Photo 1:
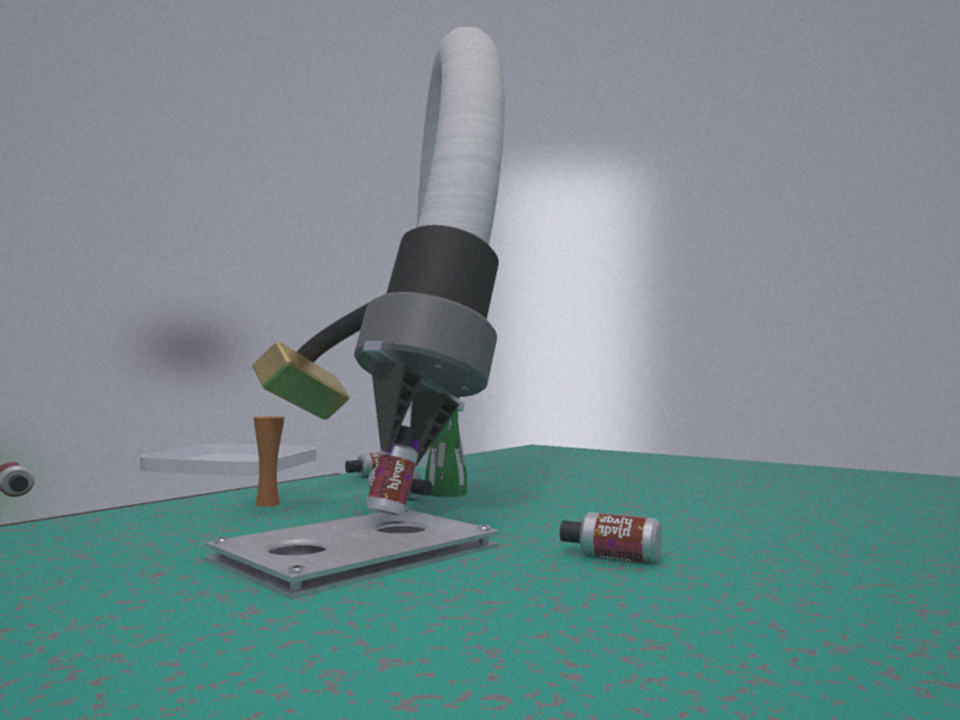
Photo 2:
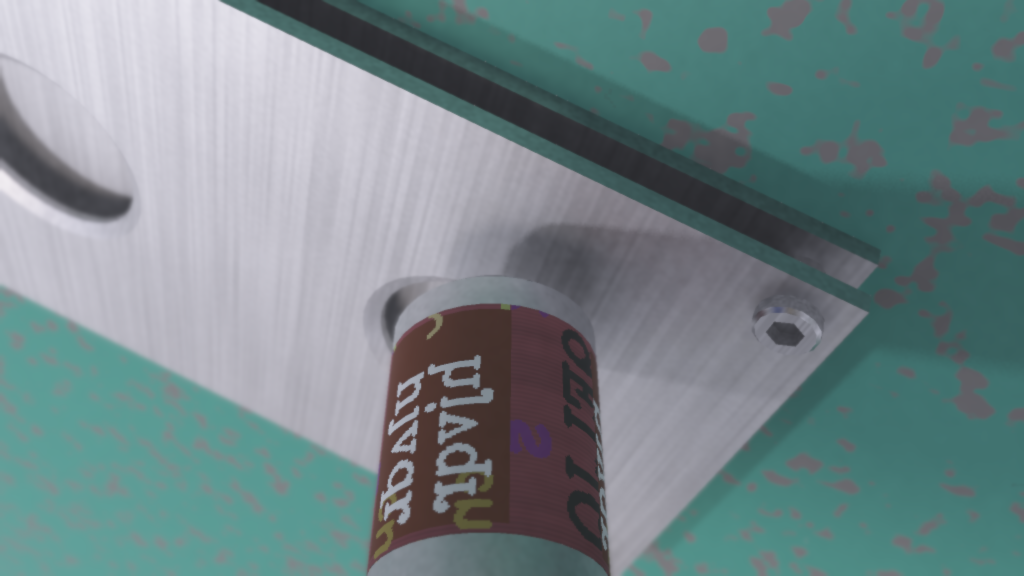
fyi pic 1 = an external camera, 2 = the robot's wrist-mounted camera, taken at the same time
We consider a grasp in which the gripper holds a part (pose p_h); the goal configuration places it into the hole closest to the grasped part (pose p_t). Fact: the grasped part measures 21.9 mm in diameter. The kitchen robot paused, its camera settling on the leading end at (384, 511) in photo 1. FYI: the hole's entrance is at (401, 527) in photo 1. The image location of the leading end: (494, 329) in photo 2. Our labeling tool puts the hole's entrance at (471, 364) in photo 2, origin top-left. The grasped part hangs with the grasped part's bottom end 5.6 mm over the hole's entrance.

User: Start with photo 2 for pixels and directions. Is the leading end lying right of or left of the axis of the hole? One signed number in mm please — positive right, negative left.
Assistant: 0.5

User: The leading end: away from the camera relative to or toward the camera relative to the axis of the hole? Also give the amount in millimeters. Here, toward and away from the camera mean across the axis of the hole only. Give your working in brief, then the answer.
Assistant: Photo 2: leading end at (494, 329), hole at (471, 364)
Photo 1: leading end at (384, 511), hole at (401, 527)
Let g be the gap along the axis, d the offset away from photo 2's camera, and s the offset to the right in photo 2
s ≈ 0.5 mm
In photo 2 it looks -4.6 mm out along the axis: 0.83 g + 0.55 d = -4.6
In photo 1 it looks 8.5 mm out along the axis: 0.98 g - 0.17 d + 0.13 s = 8.5
Solving: g = 5.7 mm, d = -16.9 mm
So: 16.9 mm toward

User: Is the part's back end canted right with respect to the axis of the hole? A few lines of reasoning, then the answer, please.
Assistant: Leading end at (494, 329)
20 mm back along its center line: (490, 490)
If it were straight, that would be at (416, 475)
The difference has a component of 72.2 px right
At about 10.32 px/mm, that's 72.2 / 10.32 = 7.0 mm
Its back end leans asin(7.0 / 20) = 20° that way, so its leading end points left
So: Yes
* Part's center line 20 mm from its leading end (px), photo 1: (392, 476)
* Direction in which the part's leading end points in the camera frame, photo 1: [-0.20, 0.92, -0.33]
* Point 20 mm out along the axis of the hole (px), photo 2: (401, 492)
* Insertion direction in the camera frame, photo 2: [0.37, -0.69, 0.62]
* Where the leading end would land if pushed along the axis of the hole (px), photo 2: (513, 294)
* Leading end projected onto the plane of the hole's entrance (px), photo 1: (384, 521)
